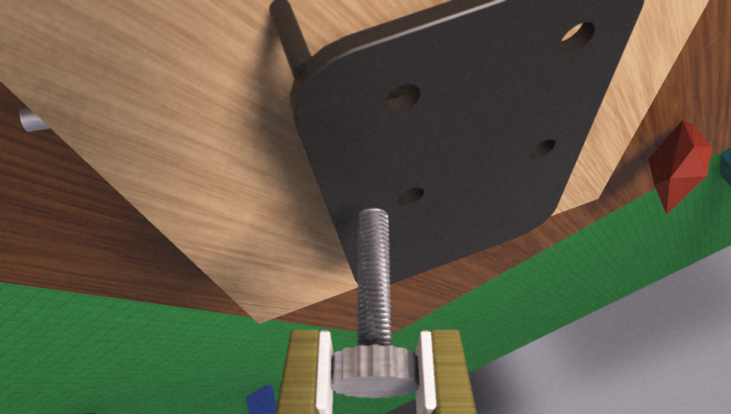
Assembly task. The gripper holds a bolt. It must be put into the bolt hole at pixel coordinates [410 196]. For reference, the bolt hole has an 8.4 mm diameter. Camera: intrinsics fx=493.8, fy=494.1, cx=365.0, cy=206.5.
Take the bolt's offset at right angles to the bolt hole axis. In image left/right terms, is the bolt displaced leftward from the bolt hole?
Yes
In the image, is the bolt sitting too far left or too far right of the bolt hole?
Left
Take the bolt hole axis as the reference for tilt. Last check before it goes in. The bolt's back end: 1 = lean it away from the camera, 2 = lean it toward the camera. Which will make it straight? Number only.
1
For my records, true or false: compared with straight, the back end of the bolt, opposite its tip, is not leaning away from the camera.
True
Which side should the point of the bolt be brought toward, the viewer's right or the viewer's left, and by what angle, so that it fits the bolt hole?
The viewer's left, 18°
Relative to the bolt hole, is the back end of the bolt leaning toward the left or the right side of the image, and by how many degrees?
Toward the left side, 18 degrees
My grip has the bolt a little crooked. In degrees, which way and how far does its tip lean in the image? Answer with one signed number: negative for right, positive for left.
-18°
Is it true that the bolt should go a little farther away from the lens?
Yes
